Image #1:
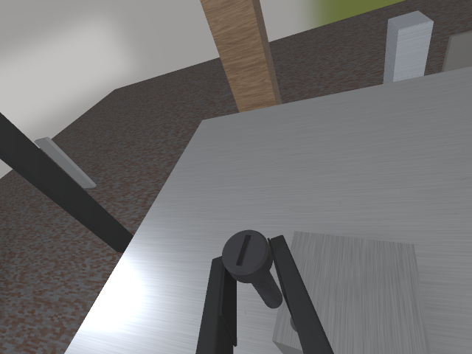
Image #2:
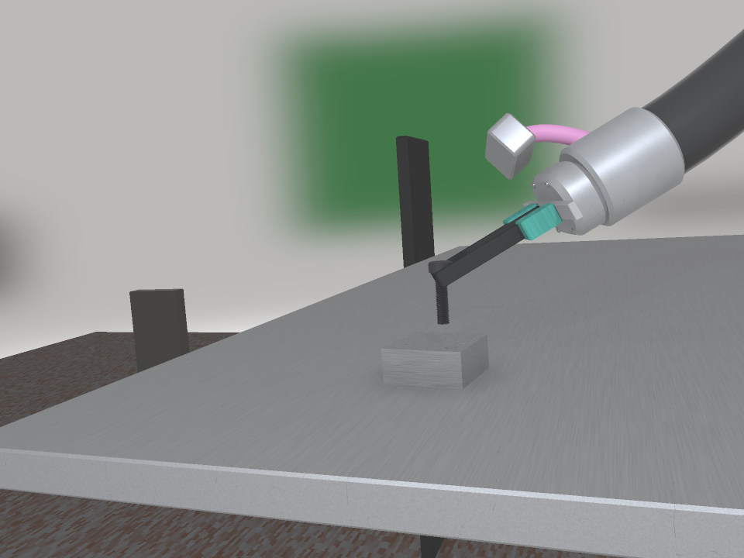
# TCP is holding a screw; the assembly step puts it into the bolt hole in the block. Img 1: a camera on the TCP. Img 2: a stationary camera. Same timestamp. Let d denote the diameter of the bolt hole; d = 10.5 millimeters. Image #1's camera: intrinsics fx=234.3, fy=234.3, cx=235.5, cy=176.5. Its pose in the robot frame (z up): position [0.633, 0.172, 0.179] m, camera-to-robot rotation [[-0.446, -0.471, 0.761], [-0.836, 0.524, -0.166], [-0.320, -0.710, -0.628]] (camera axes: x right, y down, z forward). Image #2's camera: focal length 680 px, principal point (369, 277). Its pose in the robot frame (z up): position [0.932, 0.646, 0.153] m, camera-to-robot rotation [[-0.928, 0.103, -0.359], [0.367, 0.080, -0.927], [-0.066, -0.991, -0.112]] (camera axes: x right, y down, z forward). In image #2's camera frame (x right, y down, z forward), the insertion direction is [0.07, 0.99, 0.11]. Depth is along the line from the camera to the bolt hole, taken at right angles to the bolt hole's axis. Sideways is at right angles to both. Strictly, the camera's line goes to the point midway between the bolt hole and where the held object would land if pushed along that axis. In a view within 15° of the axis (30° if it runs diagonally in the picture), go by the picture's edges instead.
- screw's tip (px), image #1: (273, 298)
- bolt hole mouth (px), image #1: (299, 321)
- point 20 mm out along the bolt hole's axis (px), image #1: (293, 308)
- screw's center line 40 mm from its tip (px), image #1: (251, 261)
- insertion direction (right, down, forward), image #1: [0.32, 0.71, 0.63]
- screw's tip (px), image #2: (443, 323)
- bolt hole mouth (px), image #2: (451, 347)
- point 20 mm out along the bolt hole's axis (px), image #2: (450, 323)
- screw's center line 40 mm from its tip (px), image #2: (440, 273)
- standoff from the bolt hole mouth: 22.1 mm
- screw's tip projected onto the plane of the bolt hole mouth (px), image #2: (444, 350)
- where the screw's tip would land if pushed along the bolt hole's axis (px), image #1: (282, 313)
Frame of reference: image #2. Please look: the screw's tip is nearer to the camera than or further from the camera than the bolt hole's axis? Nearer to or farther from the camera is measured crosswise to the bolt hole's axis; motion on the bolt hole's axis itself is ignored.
nearer
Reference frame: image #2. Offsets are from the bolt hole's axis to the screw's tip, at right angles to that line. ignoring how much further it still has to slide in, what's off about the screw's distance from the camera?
it's too close
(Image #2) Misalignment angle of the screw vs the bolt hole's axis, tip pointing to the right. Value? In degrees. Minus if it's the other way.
0
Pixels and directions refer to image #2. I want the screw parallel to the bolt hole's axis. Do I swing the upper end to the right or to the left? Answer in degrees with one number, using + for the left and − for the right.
0
